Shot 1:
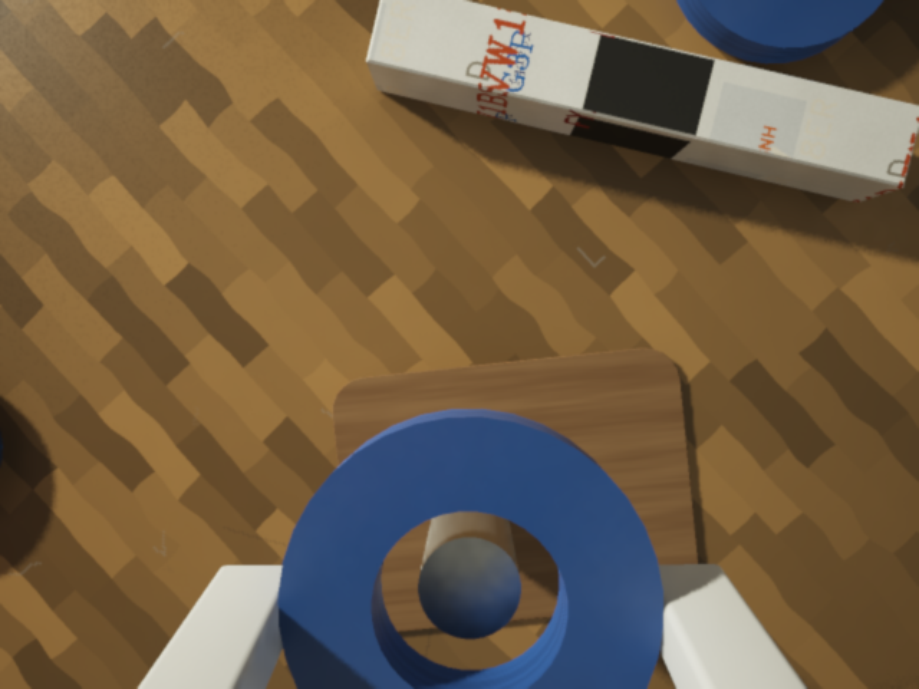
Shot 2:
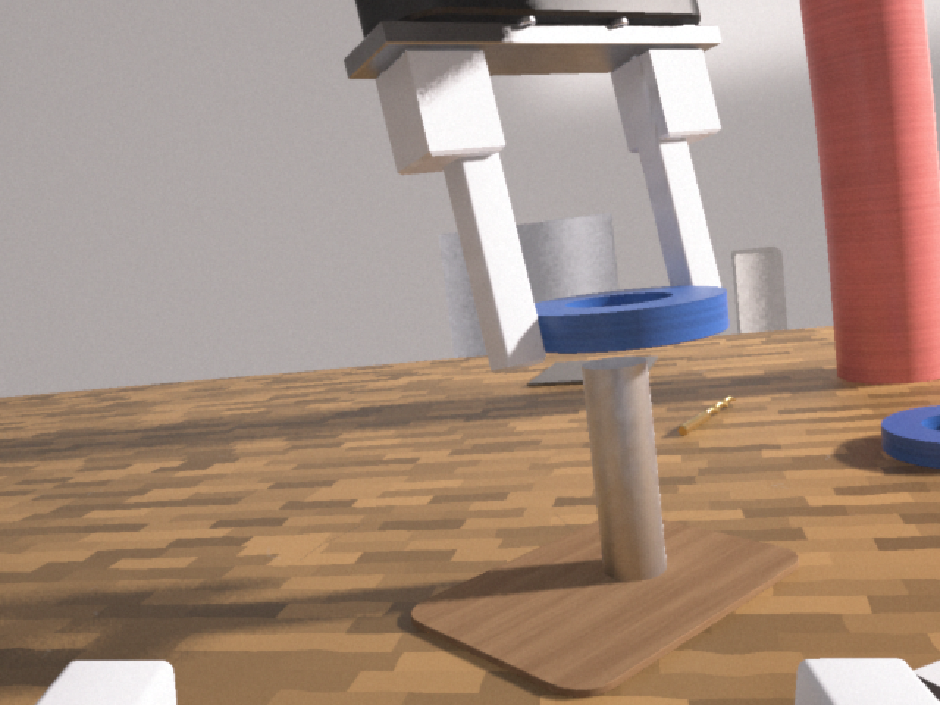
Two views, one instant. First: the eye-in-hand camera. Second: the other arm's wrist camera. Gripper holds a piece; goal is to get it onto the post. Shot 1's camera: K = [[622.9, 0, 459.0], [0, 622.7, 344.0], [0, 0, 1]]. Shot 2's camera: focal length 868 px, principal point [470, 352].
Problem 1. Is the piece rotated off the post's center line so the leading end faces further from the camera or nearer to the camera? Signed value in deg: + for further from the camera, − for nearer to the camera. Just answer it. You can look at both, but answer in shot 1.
0
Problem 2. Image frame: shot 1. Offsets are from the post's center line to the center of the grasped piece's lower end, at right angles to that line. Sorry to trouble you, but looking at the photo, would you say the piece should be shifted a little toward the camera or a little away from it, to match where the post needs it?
away
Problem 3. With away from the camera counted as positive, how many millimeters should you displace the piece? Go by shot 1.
4.7 mm
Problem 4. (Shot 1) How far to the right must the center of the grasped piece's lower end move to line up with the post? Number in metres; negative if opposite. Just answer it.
-0.0001
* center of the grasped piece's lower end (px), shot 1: [470, 582]
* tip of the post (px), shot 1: [469, 588]
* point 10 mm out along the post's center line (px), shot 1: [469, 613]
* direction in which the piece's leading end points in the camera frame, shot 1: [0.03, -0.03, 1.00]
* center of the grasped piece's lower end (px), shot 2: [621, 334]
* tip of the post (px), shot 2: [613, 362]
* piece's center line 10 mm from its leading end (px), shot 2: [618, 300]
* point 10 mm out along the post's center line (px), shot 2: [610, 329]
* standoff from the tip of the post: 0.0085 m
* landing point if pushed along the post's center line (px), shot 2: [624, 363]
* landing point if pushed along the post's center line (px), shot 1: [470, 563]
